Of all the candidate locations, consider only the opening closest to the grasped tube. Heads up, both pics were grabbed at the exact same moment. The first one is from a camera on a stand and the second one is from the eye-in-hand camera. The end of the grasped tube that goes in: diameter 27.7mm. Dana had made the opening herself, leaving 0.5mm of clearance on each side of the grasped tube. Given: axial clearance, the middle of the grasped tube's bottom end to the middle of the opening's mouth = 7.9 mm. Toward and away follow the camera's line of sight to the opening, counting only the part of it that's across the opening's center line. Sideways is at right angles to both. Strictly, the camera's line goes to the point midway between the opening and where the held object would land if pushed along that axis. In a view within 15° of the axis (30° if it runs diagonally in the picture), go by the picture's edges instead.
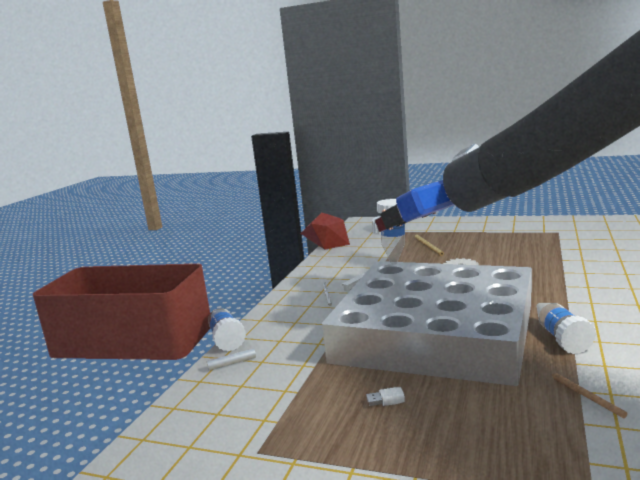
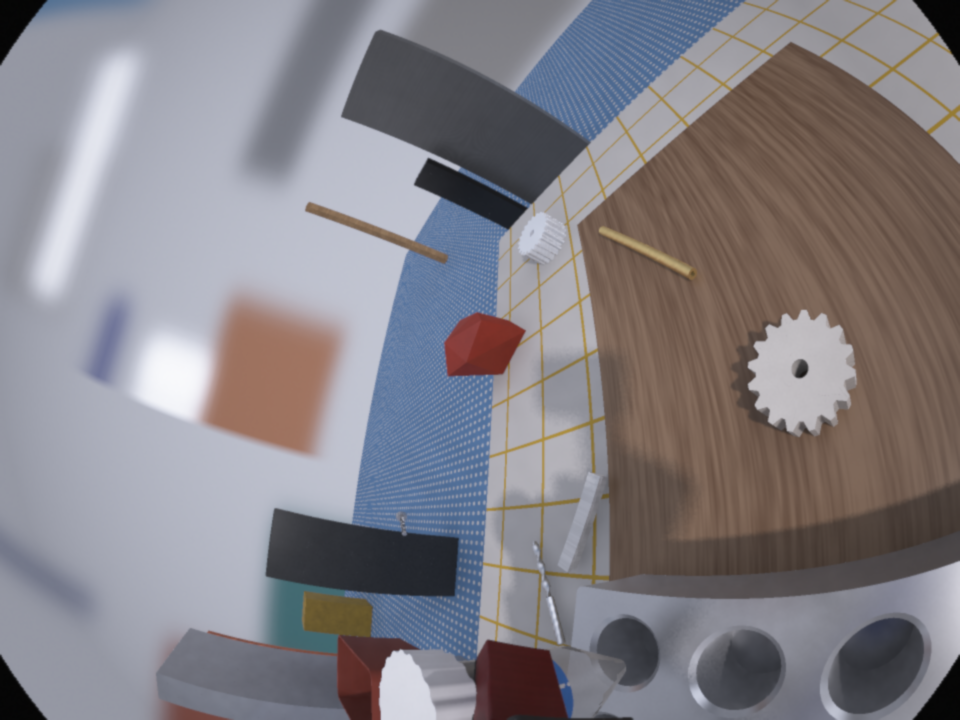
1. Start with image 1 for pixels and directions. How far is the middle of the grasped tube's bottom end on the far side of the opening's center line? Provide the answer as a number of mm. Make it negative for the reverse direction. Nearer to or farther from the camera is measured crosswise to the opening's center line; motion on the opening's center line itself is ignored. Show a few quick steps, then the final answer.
Image 1: tip at (393, 263), opening at (390, 269)
Image 2: tip at (617, 667), opening at (622, 654)
Let g be the gap along the axis, d the offset away from image 1's camera, and s the offset to the right in image 1
s ≈ 3.8 mm
In image 1 it looks 6.3 mm out along the axis: 0.94 g + 0.35 d = 6.3
In image 2 it looks 4.1 mm across the axis (down is positive): -0.96 d + 0.27 s = 4.1
Solving: g = 7.9 mm, d = -3.2 mm
Answer: -3.2
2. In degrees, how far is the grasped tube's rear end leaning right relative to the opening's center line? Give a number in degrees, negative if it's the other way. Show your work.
Tip at (393, 263)
50 mm back along its center line: (392, 222)
If it were straight, that would be at (390, 223)
The difference has a component of 1.8 px right
At about 0.87 px/mm, that's 1.8 / 0.87 = 2.1 mm
Its rear end leans asin(2.1 / 50) = 2° that way, so its tip points left
Answer: 2
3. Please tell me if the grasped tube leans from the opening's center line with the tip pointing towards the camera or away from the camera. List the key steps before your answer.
If it were straight, the grasped tube would be seen about 70° from end-on
It's seen about 71° from end-on
Its rear end leans 71 - 70 = 1° away from the camera, so its tip points towards the camera
Answer: towards
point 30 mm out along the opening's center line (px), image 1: (389, 245)
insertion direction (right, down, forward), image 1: [0.10, 0.95, 0.29]
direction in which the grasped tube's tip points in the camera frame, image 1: [0.06, 0.96, 0.27]
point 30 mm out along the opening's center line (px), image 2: (561, 676)
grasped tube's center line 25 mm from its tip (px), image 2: (566, 686)
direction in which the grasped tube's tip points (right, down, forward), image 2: [0.84, 0.33, 0.43]
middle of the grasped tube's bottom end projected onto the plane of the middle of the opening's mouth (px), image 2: (631, 661)
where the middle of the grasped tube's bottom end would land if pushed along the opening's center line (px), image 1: (394, 269)
